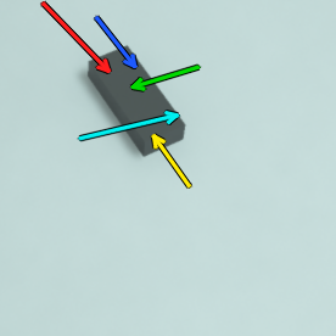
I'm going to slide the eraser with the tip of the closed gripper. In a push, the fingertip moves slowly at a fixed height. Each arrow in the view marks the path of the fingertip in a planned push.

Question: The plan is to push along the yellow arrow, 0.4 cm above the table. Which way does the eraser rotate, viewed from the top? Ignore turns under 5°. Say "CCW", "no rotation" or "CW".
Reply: no rotation
